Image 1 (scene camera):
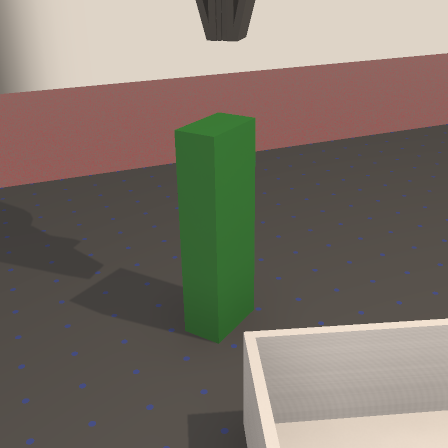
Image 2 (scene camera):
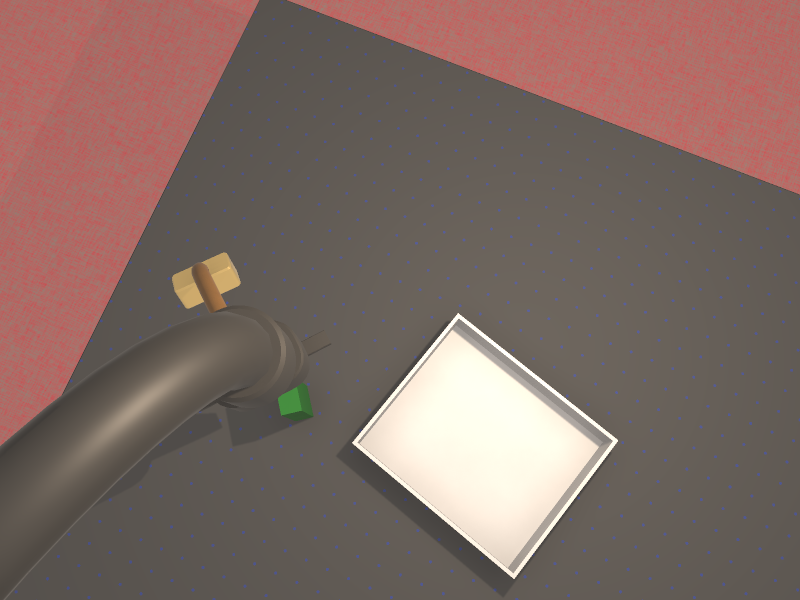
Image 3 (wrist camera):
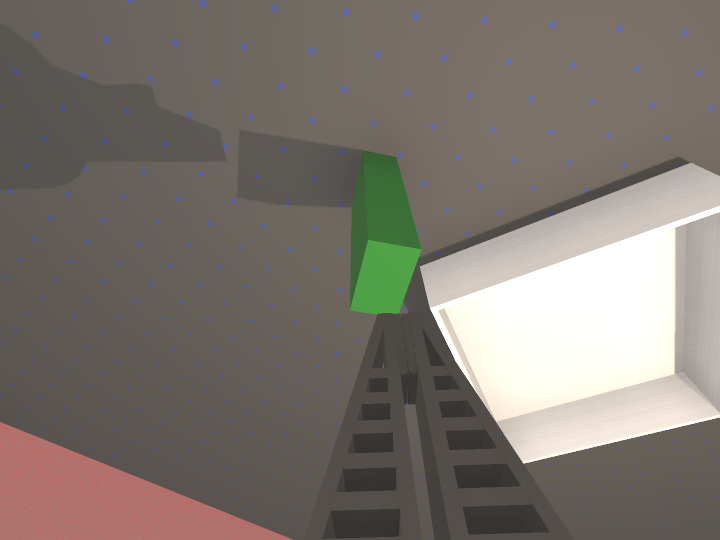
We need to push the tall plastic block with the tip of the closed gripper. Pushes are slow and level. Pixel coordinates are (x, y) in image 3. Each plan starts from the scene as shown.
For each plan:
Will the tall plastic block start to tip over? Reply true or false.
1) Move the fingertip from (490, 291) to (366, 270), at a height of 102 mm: true
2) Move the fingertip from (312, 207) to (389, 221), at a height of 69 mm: true
